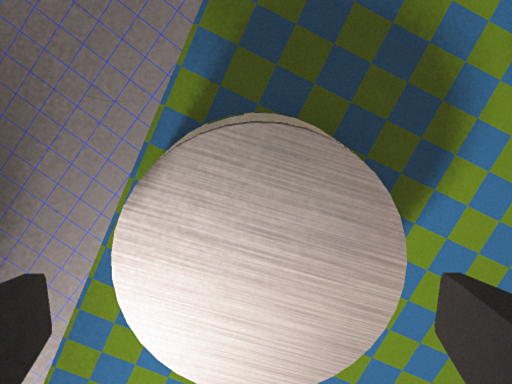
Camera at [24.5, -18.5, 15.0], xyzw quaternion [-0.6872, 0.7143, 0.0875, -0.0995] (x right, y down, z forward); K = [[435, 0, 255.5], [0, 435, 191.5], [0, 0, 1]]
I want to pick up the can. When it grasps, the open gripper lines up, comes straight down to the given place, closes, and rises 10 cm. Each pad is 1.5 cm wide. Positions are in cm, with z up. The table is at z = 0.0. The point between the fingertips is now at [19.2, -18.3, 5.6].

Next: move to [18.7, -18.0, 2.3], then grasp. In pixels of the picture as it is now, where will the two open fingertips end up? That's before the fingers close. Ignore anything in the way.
[87, 261] and [382, 261]

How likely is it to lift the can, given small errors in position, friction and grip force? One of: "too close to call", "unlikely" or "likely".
unlikely

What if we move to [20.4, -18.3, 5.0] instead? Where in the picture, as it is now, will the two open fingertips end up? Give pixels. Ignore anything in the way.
[51, 243] and [430, 244]

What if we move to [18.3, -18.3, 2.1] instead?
[101, 271] and [389, 270]

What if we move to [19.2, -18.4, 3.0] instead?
[92, 258] and [405, 257]

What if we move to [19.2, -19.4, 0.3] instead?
[146, 225] and [406, 225]
